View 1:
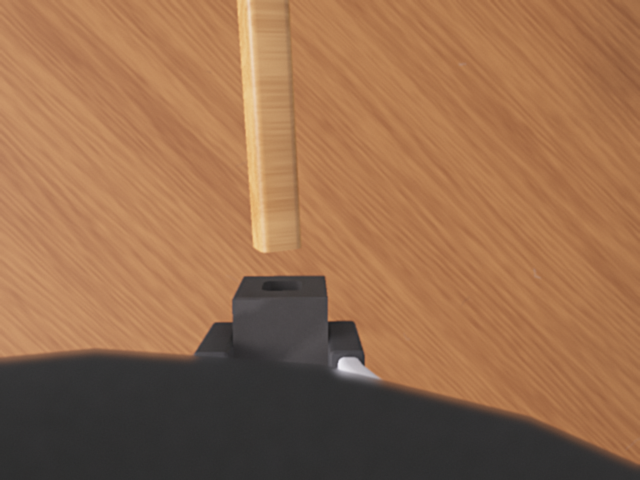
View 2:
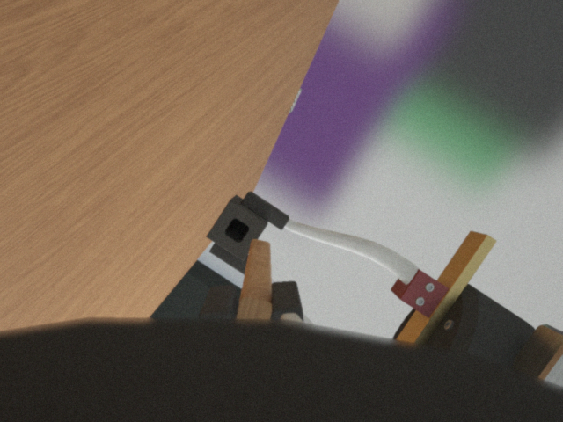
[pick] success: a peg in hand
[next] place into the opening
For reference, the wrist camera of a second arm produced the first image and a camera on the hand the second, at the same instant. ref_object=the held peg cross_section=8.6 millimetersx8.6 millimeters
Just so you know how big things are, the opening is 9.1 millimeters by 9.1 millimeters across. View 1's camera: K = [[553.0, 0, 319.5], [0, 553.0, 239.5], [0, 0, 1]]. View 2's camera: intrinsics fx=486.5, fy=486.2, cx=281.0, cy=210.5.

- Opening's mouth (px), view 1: [282, 285]
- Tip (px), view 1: [277, 246]
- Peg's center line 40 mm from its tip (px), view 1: [265, 41]
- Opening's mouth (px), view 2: [236, 230]
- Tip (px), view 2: [259, 249]
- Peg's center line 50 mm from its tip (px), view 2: [256, 280]
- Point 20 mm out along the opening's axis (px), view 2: [234, 236]
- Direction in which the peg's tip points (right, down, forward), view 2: [-0.03, -0.12, 0.99]
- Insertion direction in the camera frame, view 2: [-0.03, -0.08, 1.00]
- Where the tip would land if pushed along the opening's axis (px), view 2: [259, 245]
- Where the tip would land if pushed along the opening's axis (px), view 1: [278, 300]
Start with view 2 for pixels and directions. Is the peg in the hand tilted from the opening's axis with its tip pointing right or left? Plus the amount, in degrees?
0°
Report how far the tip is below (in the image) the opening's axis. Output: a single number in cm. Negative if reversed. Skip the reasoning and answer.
+0.71
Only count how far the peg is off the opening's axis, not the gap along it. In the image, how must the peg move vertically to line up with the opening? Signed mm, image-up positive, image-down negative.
+7.1 mm
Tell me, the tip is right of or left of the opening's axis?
Right
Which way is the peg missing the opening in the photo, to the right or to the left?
It's missing it to the right.
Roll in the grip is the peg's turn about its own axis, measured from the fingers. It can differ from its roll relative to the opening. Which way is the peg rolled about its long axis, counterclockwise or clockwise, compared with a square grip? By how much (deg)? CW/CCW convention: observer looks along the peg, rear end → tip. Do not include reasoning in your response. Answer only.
Clockwise, 17°
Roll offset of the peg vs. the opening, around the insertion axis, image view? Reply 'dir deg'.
ccw 20
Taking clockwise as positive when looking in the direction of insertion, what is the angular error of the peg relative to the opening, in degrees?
-20°
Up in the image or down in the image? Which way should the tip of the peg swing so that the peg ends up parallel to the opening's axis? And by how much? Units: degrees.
Down, 2°
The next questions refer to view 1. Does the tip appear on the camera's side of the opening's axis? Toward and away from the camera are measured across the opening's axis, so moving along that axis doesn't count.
Yes
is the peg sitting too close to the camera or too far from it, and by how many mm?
too close to the camera, 12.5 mm
